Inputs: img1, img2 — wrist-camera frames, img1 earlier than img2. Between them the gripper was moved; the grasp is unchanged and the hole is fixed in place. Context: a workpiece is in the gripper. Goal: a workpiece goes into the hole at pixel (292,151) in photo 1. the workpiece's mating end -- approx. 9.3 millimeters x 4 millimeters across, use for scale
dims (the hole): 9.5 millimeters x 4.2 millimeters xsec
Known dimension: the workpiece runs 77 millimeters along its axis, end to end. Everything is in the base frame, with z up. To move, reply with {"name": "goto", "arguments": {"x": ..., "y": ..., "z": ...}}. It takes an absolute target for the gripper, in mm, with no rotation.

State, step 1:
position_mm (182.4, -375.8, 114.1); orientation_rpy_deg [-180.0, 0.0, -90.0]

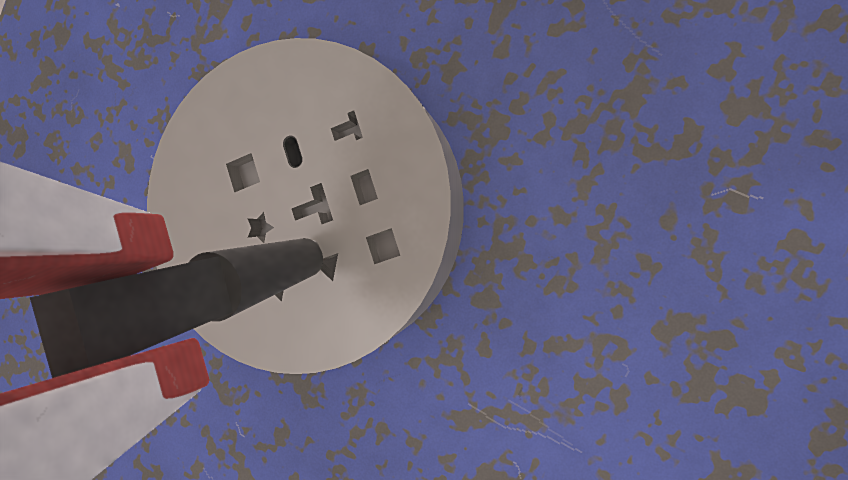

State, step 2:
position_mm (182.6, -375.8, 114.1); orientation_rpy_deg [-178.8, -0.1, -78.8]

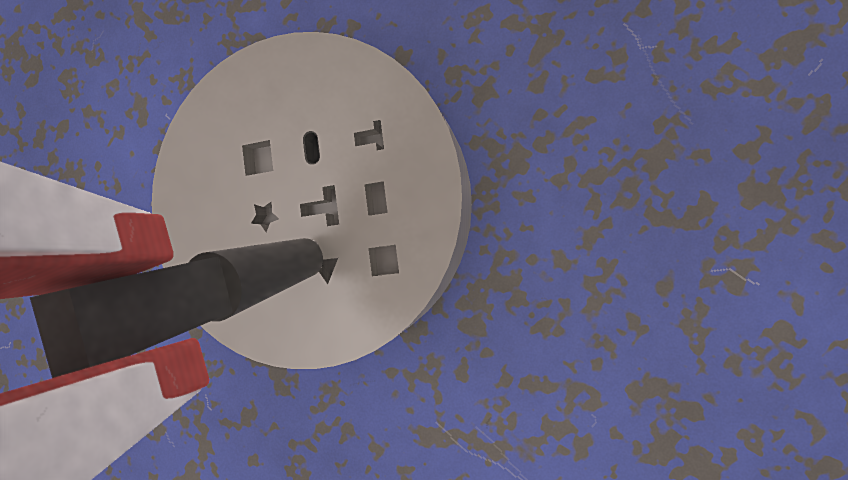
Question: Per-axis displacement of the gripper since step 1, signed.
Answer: (0.2, 0.0, 0.0)
